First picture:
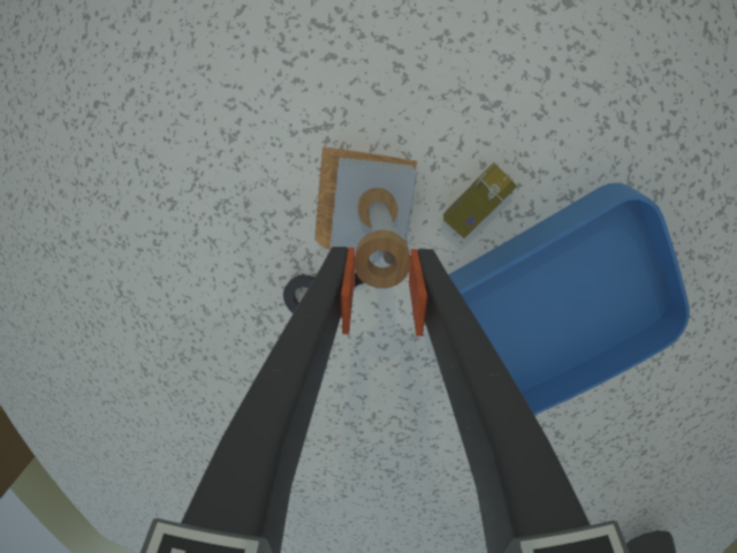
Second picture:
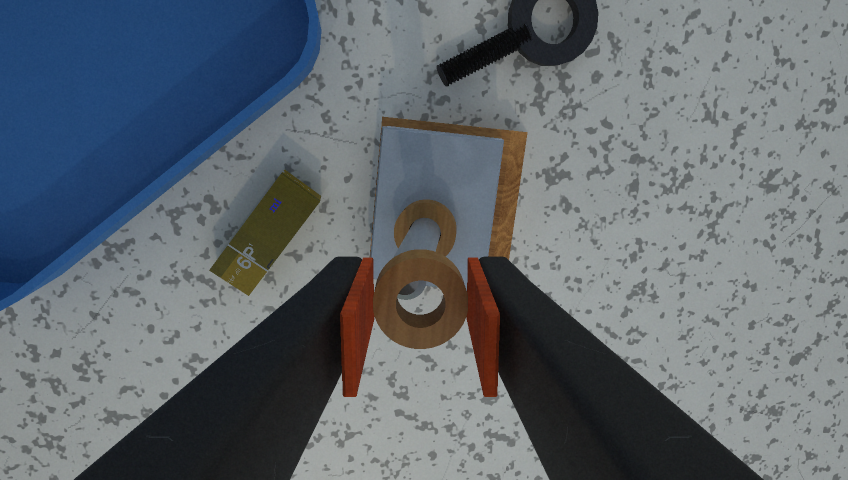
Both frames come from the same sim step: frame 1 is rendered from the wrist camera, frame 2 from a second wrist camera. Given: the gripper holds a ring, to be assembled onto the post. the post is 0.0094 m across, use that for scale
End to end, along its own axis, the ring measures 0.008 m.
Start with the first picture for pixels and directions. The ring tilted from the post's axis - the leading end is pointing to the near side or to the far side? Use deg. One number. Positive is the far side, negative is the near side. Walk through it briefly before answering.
Leading end at x=382, y=254
10 mm back along its center line: x=382, y=267
If it were straight, that would be at x=385, y=267
The difference has a component of 1.1 px to the near side
At about 2.67 px/mm, that's 1.1 / 2.67 = 0.4 mm
Its back end leans asin(0.4 / 10) = 2° that way, so its leading end points to the far side
=> 2

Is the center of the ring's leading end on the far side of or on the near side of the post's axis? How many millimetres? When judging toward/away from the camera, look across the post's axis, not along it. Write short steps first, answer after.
The first picture: leading end at x=382, y=254, post at x=391, y=256
The second picture: leading end at x=420, y=292, post at x=404, y=281
Let g be the gap along the axis, d the offset away from the first picture's camera, and s the offset to the right in the first picture
s ≈ -3.0 mm
In the first picture it looks -1.6 mm out along the axis: 0.44 g + 0.9 d + 0.02 s = -1.6
In the second picture it looks 0.9 mm out along the axis: 0.31 g - 0.75 d + 0.59 s = 0.9
Solving: g = 2.0 mm, d = -2.7 mm
=> near side, 2.7 mm

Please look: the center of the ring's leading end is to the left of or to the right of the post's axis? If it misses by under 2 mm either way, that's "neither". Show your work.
Leading end at x=382, y=254, post at x=391, y=256
Gap along the axis ≈ 1.9 mm
Pushed straight on, it lands at x=382, y=252
Its miss has a component of 8.2 px left
Scale that way ≈ 2.78 px/mm
Offset = 8.2 / 2.78 = 2.9 mm
=> left

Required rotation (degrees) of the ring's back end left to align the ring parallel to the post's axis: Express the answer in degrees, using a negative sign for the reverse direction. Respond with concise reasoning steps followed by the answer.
Leading end at x=382, y=254
10 mm back along its center line: x=382, y=267
If it were straight, that would be at x=385, y=267
The difference has a component of 3.1 px left
At about 3.01 px/mm, that's 3.1 / 3.01 = 1.0 mm
Its back end leans asin(1.0 / 10) = 6° that way, so its leading end points right
=> -6
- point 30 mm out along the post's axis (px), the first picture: x=403, y=300
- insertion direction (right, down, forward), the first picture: [-0.07, -0.47, 0.88]
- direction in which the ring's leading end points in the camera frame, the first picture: [0.04, -0.46, 0.89]
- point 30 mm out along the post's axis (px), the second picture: x=382, y=333
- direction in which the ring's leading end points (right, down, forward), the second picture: [-0.02, -0.22, 0.98]
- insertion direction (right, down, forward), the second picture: [0.09, -0.21, 0.97]
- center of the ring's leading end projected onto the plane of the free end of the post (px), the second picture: x=420, y=289
